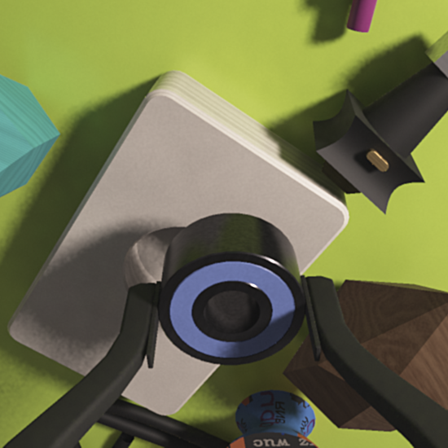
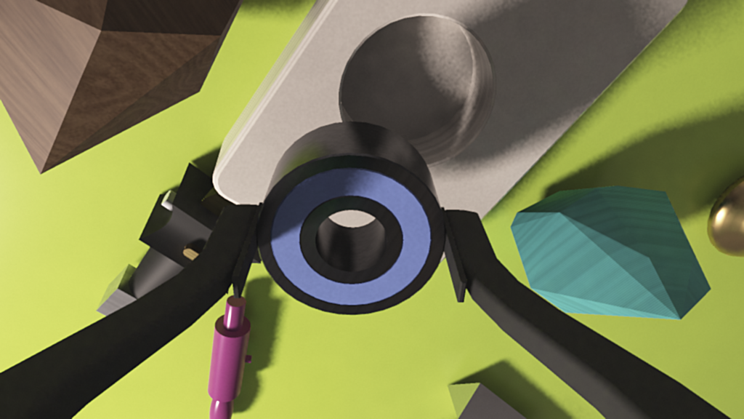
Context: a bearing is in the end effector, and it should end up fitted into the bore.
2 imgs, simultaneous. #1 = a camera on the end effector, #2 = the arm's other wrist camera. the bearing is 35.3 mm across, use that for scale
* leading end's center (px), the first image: [230, 270]
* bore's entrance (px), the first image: [182, 279]
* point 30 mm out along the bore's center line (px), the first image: [164, 345]
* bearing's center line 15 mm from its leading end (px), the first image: [231, 307]
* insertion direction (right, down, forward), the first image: [0.07, -0.48, 0.88]
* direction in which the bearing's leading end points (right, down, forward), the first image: [-0.03, -0.52, 0.86]
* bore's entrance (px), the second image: [418, 97]
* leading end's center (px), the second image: [352, 200]
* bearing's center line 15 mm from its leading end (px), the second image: [351, 236]
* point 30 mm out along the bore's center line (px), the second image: [451, 150]
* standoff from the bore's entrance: 18.7 mm
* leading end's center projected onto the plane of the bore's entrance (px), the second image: [345, 162]
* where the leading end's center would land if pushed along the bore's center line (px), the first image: [235, 233]
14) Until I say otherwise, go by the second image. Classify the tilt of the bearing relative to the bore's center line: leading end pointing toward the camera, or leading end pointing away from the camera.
away
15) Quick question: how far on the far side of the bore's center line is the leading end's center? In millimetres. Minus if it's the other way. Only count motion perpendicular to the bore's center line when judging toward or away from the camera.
8.9
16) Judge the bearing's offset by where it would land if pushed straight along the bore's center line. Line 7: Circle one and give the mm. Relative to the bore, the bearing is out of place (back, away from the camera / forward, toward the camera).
Back, away from the camera, 8.9 mm
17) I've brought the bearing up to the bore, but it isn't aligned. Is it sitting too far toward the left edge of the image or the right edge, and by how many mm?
The left edge, 21.9 mm
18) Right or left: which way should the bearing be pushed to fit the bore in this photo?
It should be pushed to the right.
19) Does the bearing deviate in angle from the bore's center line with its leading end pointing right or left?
right
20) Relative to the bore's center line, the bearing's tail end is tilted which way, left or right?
left
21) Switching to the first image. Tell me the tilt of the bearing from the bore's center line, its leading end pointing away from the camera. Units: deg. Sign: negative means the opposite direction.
-1
